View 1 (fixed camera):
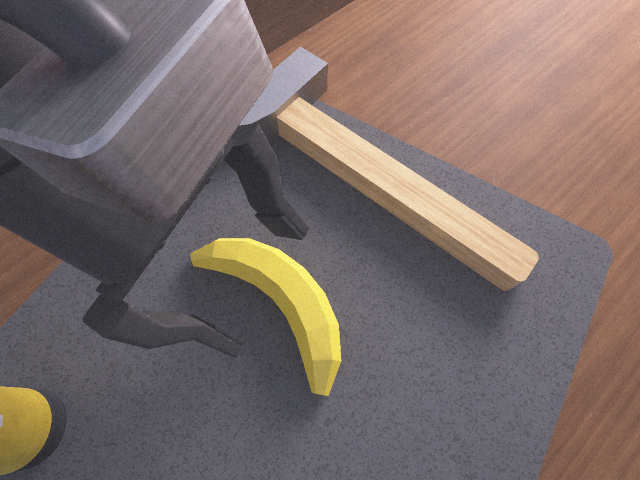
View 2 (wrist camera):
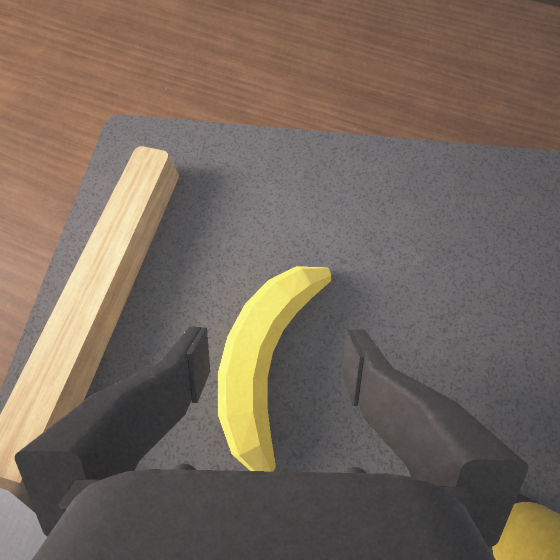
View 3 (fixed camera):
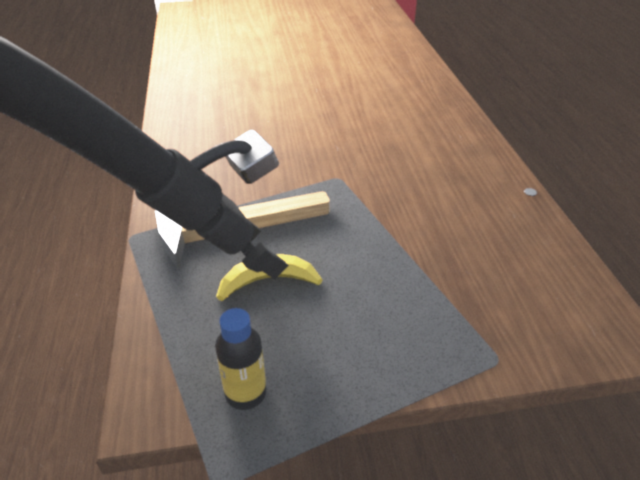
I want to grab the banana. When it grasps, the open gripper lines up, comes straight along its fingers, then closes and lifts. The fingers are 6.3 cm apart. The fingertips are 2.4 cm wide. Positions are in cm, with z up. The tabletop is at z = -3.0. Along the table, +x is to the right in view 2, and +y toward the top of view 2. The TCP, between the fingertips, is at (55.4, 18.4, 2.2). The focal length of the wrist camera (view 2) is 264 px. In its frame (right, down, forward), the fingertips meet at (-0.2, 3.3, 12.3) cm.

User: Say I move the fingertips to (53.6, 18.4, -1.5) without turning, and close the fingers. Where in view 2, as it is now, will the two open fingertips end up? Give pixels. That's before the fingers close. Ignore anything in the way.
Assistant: (194, 352) and (299, 354)

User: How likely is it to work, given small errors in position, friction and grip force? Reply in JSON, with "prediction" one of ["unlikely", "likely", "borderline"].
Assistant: {"prediction": "likely"}

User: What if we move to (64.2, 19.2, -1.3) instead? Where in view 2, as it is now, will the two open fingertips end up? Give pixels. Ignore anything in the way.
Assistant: (370, 339) and (475, 341)

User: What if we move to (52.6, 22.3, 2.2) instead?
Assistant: (160, 272) and (283, 274)

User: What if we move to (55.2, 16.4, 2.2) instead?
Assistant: (202, 396) and (344, 399)

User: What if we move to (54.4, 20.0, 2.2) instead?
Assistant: (191, 317) and (320, 319)

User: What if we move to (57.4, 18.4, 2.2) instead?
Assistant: (252, 350) and (387, 353)

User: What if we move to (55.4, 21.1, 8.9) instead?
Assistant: (151, 231) and (395, 235)

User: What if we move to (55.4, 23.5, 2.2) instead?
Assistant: (216, 250) and (336, 252)
